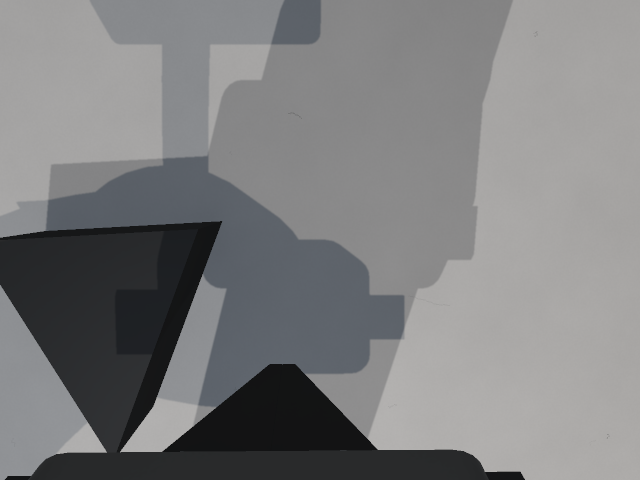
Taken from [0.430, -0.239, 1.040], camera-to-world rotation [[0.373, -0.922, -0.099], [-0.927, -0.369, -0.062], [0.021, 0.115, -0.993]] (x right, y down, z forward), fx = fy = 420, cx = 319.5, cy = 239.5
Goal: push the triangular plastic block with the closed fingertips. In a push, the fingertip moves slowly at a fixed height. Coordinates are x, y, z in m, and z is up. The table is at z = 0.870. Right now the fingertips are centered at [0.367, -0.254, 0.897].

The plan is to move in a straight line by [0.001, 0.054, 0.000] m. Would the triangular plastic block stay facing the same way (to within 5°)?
Yes

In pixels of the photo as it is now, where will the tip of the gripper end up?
[138, 315]

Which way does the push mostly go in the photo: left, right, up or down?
left

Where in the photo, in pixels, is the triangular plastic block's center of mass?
[120, 299]

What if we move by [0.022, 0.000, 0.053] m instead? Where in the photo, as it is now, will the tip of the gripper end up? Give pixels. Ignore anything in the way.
[302, 385]
